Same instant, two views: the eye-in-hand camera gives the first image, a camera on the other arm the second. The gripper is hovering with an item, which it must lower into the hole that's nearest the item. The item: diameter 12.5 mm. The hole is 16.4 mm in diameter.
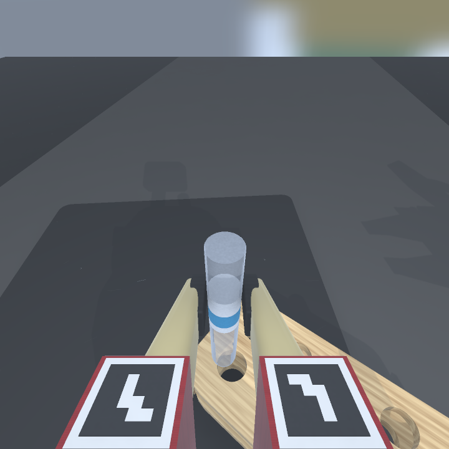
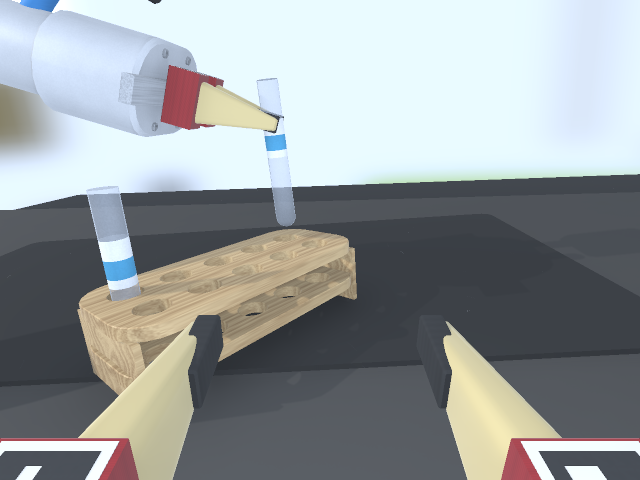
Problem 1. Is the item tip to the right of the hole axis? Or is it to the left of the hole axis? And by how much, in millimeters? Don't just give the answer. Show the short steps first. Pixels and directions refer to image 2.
Bottom at (287, 225), hole at (285, 238)
Gap along the axis ≈ 7.1 mm
Pushed straight in, it lands at (288, 236)
Its miss has a component of 3.1 px right
Scale that way ≈ 1.53 px/mm
Offset = 3.1 / 1.53 = 2.0 mm
Final answer: Right, 2.0 mm

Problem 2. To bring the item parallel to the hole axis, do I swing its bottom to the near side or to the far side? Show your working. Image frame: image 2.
If it were straight, the item would be seen about 76° from end-on
It's seen about 75° from end-on
Its rear end leans 76 - 75 = 1° to the near side, so its bottom points to the far side
Final answer: Near side

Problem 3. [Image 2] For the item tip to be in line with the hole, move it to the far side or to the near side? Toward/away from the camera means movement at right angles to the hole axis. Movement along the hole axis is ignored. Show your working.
Image 2: bottom at (287, 225), hole at (285, 238)
Image 1: bottom at (223, 357), hole at (231, 365)
Let g be the gap along the axis, d the offset away from image 2's camera, and s the offset to the right in image 2
s ≈ 2.0 mm
In image 2 it looks 7.9 mm out along the axis: 0.96 g + 0.27 d = 7.9
In image 1 it looks -4.2 mm across the axis (right is positive): -0.99 d - 0.15 s = -4.2
Solving: g = 7.1 mm, d = 3.9 mm
Final answer: Near side

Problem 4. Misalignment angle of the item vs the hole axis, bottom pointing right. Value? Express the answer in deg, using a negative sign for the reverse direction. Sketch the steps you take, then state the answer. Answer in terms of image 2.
Bottom at (287, 225)
50 mm back along its center line: (276, 148)
If it were straight, that would be at (279, 147)
The difference has a component of 3.3 px left
At about 1.62 px/mm, that's 3.3 / 1.62 = 2.0 mm
Its rear end leans asin(2.0 / 50) = 2° that way, so its bottom points right
Final answer: 2
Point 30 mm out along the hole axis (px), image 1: (231, 340)
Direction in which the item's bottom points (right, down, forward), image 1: [-0.01, 0.71, 0.70]
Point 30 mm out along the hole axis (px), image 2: (280, 192)
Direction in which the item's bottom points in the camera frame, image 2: [0.11, 0.94, 0.31]
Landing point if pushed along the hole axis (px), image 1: (224, 362)

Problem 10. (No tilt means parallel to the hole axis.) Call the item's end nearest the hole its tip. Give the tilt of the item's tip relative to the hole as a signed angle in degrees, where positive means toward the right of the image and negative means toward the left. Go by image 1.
-2°

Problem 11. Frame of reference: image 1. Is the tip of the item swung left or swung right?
It's swung left.

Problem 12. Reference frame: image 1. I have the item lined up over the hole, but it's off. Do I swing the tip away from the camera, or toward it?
Toward the camera.

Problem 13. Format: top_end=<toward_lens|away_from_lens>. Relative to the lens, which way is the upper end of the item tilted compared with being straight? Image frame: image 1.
top_end=toward_lens
